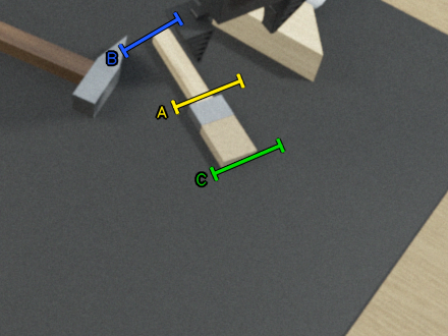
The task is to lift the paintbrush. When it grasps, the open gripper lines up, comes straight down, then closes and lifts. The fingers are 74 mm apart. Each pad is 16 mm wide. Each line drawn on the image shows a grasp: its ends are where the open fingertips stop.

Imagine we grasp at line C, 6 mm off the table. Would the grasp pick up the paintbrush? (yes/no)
yes
